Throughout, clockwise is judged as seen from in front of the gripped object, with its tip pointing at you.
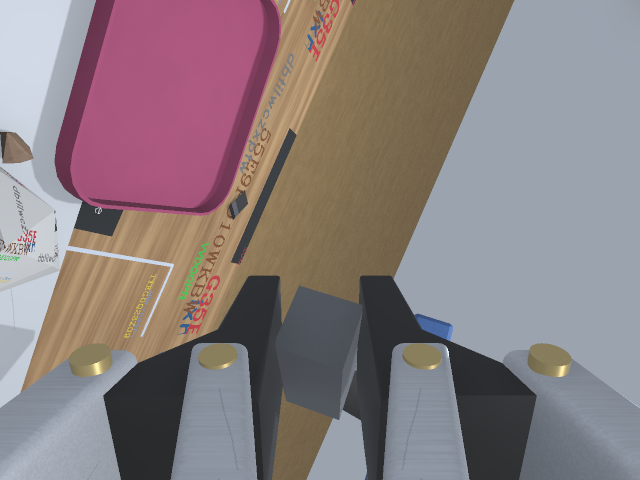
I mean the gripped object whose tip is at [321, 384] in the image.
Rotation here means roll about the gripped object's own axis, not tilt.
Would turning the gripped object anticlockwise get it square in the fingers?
No
